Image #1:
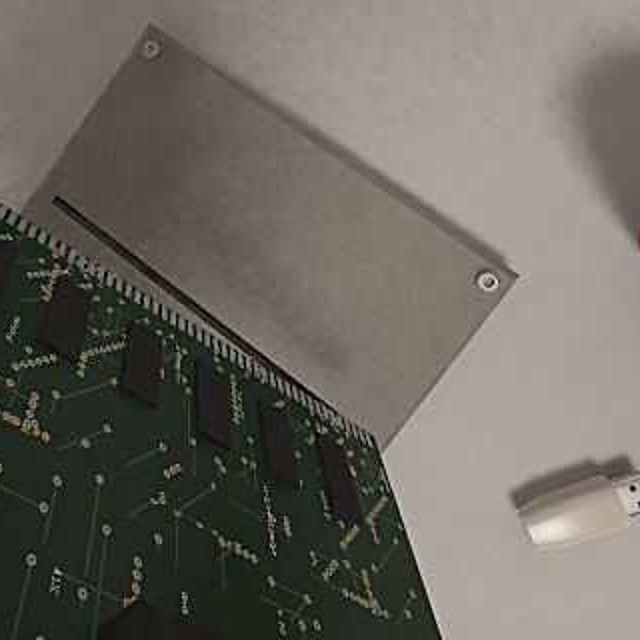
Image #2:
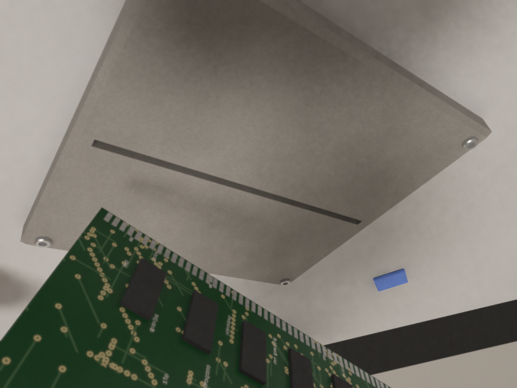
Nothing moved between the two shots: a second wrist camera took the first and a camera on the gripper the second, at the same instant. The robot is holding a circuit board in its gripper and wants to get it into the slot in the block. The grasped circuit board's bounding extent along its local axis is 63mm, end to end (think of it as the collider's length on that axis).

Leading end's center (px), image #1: (193, 326)
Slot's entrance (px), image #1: (201, 312)
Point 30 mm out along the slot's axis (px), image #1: (177, 345)
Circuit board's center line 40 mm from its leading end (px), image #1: (195, 540)
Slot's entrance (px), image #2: (253, 190)
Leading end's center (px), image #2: (260, 308)
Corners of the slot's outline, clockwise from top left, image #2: (101, 141), (359, 220), (354, 223), (97, 148)
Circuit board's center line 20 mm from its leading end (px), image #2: (259, 369)
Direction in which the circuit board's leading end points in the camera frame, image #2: [0.01, -0.43, 0.90]
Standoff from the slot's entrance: 34.9 mm
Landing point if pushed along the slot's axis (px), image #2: (240, 202)
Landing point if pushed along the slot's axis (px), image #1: (217, 293)
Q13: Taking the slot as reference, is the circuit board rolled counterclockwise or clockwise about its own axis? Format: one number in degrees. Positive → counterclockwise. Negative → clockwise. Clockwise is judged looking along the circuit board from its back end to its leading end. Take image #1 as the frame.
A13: -4.9
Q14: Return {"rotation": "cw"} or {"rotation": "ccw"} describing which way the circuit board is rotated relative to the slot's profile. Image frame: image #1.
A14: {"rotation": "cw"}
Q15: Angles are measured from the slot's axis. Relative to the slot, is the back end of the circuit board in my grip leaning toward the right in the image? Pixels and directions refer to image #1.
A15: Yes
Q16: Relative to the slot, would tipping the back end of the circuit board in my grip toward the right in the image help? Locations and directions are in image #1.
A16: No
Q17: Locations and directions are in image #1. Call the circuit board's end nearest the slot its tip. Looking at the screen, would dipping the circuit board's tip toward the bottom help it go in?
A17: Yes
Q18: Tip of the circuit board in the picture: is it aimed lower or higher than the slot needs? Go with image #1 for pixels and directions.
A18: higher
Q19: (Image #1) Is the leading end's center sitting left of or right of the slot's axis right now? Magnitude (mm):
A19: Right, 4.0 mm
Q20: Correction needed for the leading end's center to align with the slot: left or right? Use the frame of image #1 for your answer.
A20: Left
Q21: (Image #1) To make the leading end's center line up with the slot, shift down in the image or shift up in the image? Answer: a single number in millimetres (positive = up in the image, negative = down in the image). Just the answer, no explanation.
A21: -4.9
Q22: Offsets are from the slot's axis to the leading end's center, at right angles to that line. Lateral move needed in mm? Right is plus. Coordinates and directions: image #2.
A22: 4.4 mm
